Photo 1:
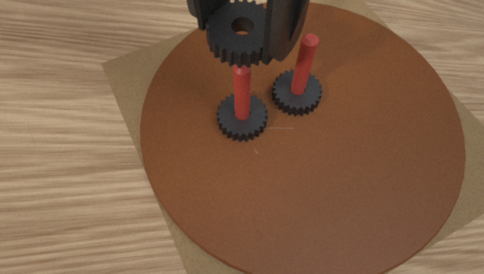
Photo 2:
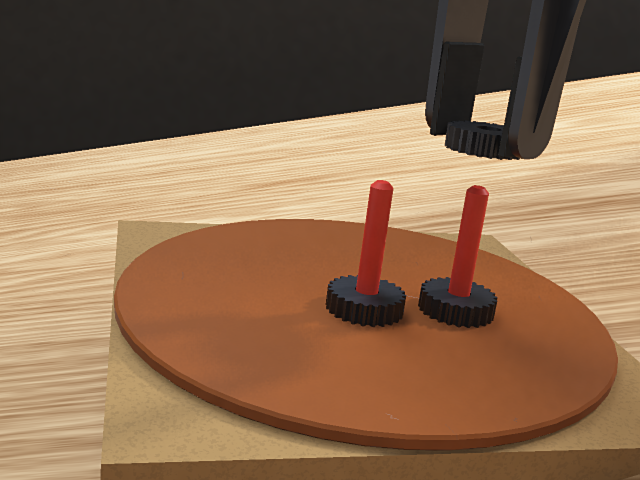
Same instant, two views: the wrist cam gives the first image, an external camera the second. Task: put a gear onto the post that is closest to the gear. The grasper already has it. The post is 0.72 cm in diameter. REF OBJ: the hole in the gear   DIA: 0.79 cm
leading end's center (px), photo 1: x=242, y=39
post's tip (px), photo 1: x=242, y=65
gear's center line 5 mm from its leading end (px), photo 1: x=242, y=29
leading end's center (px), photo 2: x=485, y=150
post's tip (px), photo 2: x=478, y=187
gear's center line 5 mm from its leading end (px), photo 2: x=487, y=134
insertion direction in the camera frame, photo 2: [-0.12, 0.94, 0.33]
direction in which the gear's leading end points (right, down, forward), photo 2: [-0.10, 0.95, 0.30]
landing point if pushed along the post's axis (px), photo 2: x=478, y=188
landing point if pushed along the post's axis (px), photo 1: x=242, y=61
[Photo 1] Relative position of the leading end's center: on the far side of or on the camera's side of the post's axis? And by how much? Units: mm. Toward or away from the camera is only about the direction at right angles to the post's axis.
far side, 1.7 mm
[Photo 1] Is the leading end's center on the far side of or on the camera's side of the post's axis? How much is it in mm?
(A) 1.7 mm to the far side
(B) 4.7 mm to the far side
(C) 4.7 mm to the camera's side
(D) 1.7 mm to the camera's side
A
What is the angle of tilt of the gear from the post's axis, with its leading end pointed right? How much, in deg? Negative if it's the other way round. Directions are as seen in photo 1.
-1
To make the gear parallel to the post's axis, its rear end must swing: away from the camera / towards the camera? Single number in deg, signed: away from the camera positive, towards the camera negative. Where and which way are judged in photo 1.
2
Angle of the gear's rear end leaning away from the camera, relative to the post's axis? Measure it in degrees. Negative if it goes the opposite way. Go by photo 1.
-2
